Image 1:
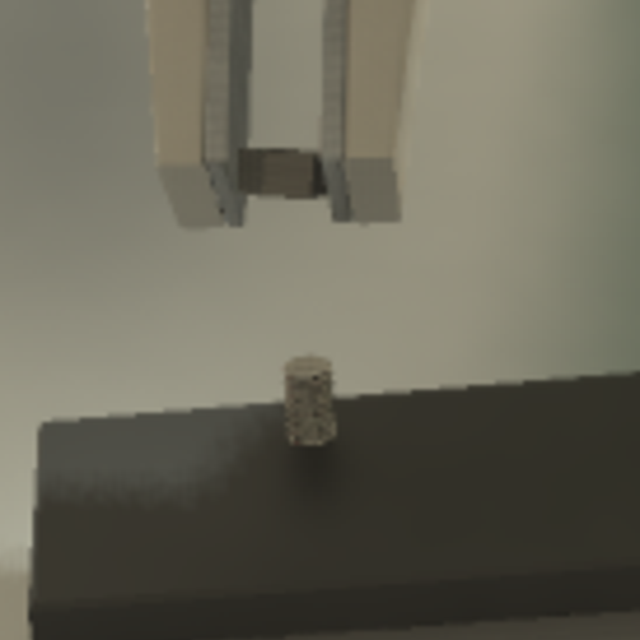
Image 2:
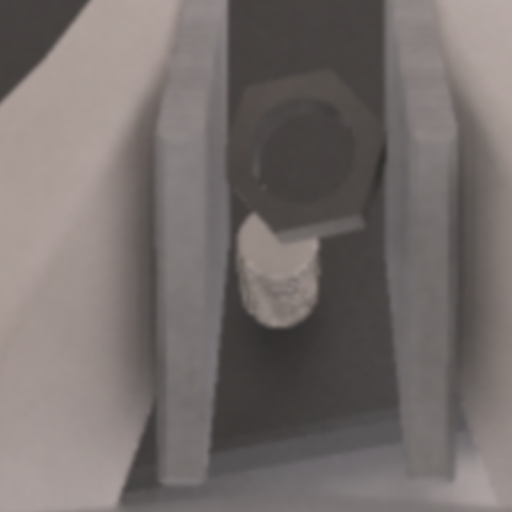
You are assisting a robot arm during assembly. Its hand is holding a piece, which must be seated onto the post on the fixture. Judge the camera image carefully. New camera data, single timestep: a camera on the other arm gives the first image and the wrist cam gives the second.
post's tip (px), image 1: (307, 364)
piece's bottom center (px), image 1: (282, 194)
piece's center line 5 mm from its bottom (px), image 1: (285, 152)
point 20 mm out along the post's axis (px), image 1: (300, 208)
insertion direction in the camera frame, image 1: [0.11, 0.90, 0.42]
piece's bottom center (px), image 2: (310, 164)
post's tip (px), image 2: (277, 240)
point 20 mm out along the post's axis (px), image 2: (274, 116)
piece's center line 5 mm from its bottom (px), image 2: (302, 150)
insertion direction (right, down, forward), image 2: [0.00, 0.59, 0.81]
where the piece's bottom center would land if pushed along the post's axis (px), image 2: (310, 288)
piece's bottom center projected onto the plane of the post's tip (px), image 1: (290, 352)
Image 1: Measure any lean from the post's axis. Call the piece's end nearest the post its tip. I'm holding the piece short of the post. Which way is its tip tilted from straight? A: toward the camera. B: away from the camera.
A
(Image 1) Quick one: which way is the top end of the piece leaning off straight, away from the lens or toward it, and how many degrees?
Away from the lens, 14°
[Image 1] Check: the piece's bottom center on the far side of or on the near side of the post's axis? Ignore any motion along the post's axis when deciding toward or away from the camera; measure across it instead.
far side
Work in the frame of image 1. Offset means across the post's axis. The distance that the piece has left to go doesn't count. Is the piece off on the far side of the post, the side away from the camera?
Yes
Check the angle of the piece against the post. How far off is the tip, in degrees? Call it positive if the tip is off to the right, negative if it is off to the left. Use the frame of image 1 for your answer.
-8°
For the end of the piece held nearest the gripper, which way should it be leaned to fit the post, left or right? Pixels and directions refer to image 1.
left
